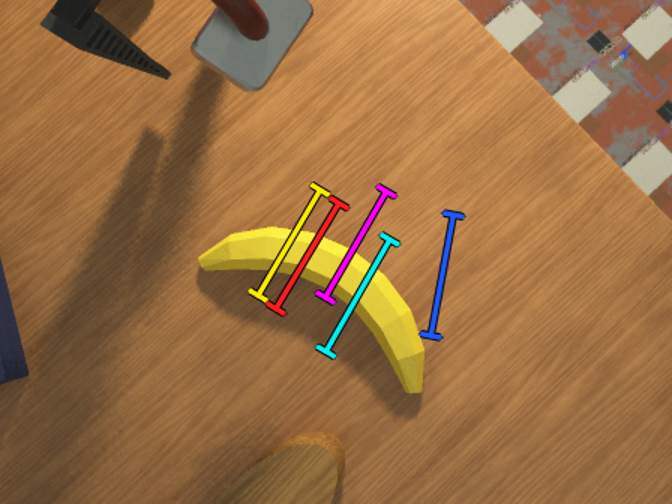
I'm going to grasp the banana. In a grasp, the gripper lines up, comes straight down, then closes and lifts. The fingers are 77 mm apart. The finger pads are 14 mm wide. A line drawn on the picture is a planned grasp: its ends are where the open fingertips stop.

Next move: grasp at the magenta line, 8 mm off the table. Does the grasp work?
Yes
